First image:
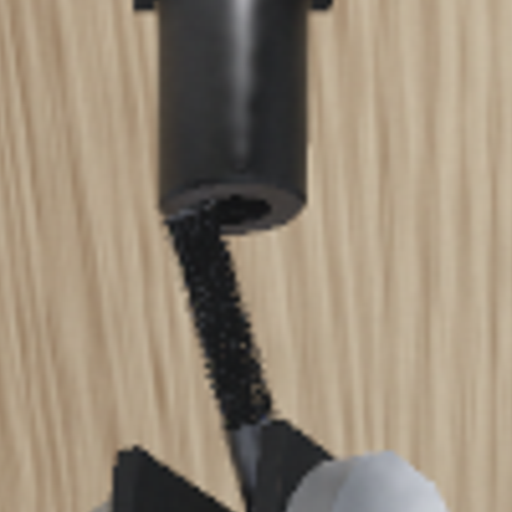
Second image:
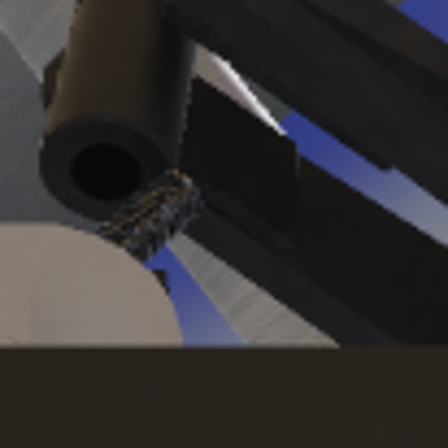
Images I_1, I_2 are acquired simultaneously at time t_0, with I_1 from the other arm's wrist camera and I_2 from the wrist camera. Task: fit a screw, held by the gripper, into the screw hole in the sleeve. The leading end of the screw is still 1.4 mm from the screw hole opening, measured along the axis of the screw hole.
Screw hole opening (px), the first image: (232, 210)
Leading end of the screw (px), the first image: (188, 207)
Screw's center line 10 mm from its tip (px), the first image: (233, 365)
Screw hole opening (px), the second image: (106, 173)
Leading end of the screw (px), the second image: (180, 194)
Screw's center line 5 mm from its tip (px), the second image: (138, 232)
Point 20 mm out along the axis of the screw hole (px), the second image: (66, 367)
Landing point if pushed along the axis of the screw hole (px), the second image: (182, 181)
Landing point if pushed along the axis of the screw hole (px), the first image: (188, 185)
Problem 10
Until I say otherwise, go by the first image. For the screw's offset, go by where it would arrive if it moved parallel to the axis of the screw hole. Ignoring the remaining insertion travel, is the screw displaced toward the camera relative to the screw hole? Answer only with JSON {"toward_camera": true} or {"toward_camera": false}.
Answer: {"toward_camera": true}
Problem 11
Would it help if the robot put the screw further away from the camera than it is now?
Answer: Yes
